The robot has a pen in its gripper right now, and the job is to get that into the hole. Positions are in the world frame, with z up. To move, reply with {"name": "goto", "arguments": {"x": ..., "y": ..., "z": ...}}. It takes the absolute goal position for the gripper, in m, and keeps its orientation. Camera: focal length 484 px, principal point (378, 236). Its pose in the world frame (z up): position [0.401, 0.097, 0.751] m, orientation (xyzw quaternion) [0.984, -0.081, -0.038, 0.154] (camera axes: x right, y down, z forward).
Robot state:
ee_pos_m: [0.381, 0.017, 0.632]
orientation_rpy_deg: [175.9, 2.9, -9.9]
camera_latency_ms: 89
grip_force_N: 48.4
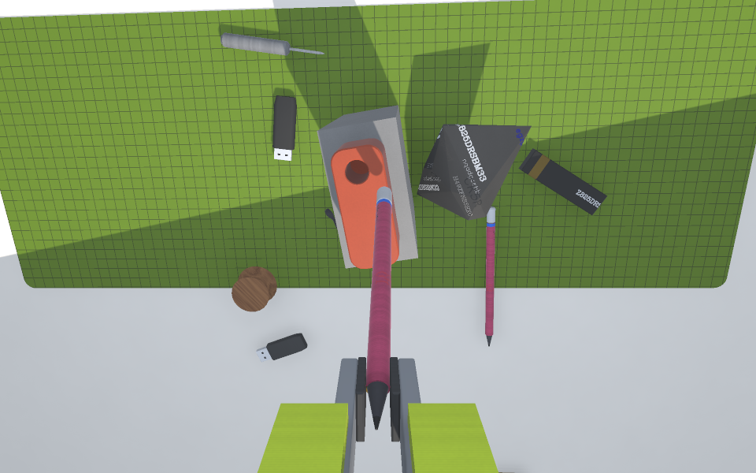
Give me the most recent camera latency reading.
89 ms
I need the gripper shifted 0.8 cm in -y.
{"name": "goto", "arguments": {"x": 0.381, "y": 0.009, "z": 0.632}}
